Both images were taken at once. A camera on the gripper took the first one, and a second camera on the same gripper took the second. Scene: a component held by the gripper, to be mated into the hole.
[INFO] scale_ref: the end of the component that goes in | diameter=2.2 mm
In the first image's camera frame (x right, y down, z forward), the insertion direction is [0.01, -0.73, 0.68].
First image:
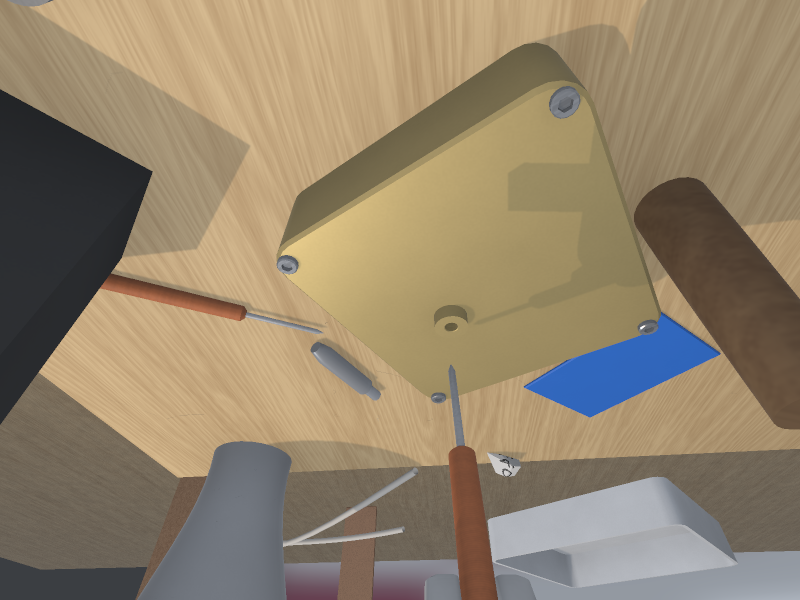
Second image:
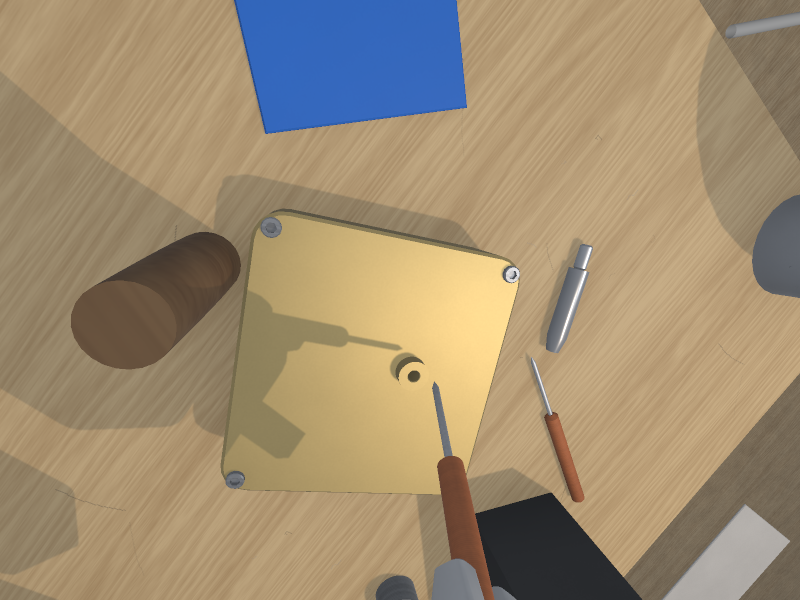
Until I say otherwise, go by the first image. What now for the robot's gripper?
Tilt the component's back end 15° away from the camera, pivoting on its tip. Shift the component 0.1 cm right and 0.4 cm toward the camera. Then guide it straight in.
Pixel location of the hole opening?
x=451, y=327
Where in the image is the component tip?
x=450, y=364
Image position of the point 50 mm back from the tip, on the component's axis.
x=468, y=512
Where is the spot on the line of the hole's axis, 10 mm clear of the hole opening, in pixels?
x=453, y=351
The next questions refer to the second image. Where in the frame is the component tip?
x=434, y=381
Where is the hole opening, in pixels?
x=413, y=376
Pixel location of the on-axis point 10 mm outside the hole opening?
x=421, y=389
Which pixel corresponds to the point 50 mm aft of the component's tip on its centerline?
x=460, y=519
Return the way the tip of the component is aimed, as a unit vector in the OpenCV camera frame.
[-0.05, -0.45, 0.89]
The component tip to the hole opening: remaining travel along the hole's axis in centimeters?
1.2 cm
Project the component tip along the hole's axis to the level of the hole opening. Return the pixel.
x=424, y=368
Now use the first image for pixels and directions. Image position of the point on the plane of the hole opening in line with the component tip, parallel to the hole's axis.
x=448, y=336
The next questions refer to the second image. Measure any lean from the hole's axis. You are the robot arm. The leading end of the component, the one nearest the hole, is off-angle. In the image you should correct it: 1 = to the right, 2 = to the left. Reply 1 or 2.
2
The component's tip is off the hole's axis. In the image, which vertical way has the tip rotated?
Up
